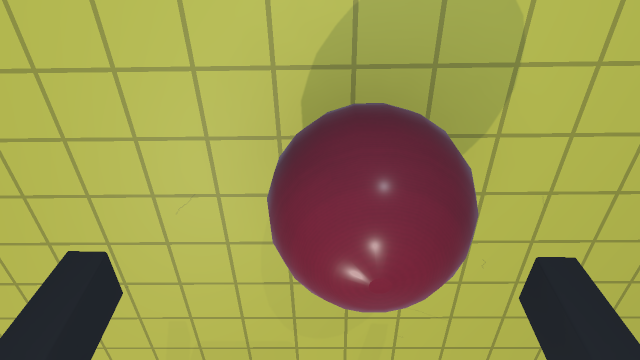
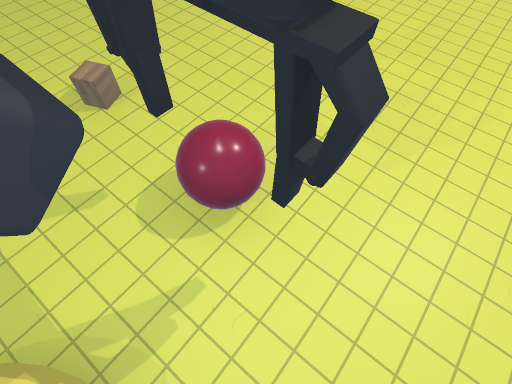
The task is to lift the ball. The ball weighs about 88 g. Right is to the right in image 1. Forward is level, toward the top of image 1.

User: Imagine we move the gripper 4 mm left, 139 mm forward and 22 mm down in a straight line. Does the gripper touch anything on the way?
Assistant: No.
